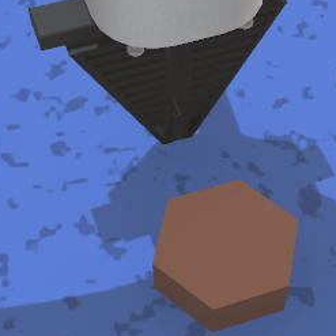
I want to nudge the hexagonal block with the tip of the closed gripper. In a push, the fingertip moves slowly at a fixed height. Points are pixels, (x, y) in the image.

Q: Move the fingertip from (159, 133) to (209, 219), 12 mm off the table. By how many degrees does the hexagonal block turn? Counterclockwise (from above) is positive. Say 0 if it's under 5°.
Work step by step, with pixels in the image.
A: In the image, it goes mostly down.
The center of mass is at (225, 254). Projected to the push's height, it's at (226, 248).
The push's line passes through the center of mass.
Pushing down, through the center of mass, slides it with almost no turn.
Answer: 0
